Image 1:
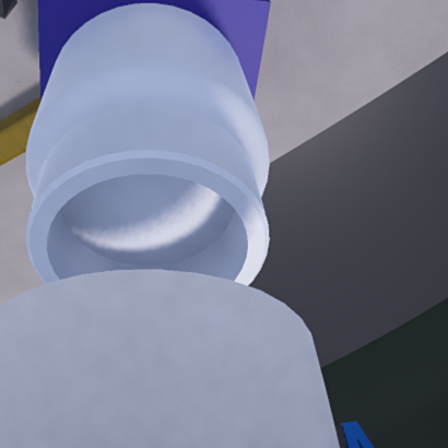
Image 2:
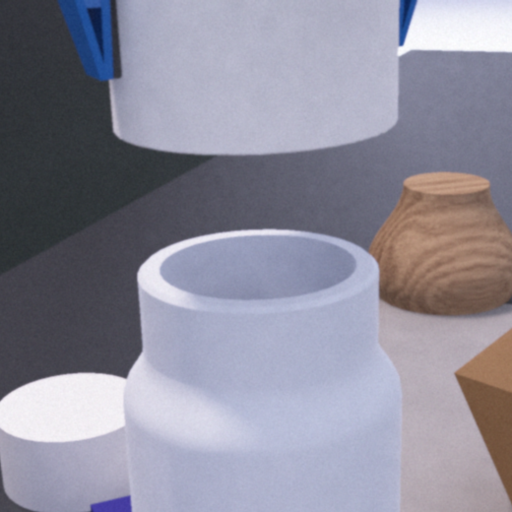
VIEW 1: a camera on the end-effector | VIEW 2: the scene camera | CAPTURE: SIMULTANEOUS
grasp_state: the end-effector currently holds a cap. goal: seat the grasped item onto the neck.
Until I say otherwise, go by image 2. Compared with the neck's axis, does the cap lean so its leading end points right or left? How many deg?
0 degrees
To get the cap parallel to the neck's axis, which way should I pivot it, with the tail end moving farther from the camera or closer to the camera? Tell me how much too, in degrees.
0 degrees
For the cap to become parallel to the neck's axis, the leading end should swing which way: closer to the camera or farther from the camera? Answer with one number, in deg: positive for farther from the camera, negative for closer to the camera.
0
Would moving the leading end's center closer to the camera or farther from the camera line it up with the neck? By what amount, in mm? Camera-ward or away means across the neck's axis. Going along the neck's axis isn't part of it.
0.2 mm closer
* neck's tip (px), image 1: x=147, y=254
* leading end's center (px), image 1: x=144, y=381
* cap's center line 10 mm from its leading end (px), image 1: x=144, y=432
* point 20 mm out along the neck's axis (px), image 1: x=147, y=329
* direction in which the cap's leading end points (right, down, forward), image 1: [0.00, -0.53, 0.85]
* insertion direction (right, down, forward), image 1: [0.01, -0.53, 0.85]
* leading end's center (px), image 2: x=255, y=121
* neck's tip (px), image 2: x=257, y=264
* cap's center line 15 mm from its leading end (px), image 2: x=252, y=49
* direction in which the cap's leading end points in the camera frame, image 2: [0.04, 0.93, 0.36]
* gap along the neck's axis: 31.7 mm
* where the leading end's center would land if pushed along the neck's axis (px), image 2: x=259, y=264
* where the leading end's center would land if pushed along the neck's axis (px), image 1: x=145, y=254
